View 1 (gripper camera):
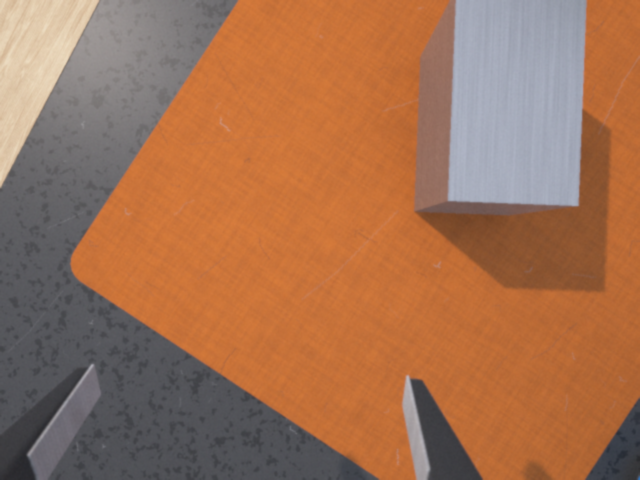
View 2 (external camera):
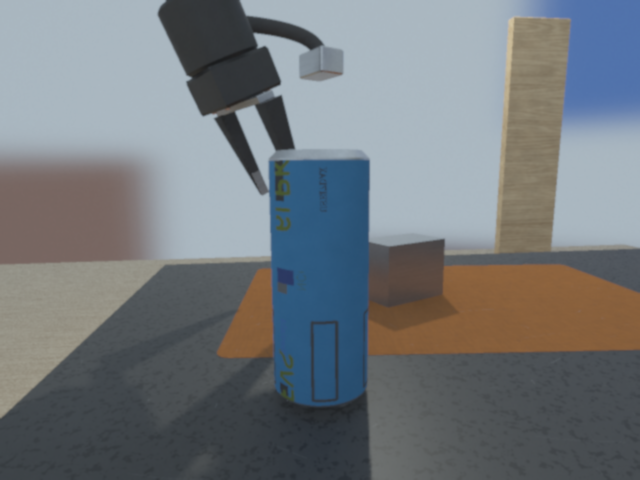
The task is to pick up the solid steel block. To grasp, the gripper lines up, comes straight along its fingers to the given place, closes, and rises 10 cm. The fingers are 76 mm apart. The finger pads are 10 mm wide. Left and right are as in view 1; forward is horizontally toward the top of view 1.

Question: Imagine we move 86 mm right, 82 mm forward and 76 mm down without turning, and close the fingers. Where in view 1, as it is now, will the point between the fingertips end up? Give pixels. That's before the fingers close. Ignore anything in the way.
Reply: [486, 128]

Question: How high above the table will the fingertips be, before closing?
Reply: 22 mm

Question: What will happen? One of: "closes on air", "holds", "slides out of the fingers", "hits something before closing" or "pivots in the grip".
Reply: holds

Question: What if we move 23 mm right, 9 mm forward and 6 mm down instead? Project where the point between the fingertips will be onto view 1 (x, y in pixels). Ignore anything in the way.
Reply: [342, 341]

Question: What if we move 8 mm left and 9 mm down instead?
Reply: [225, 374]
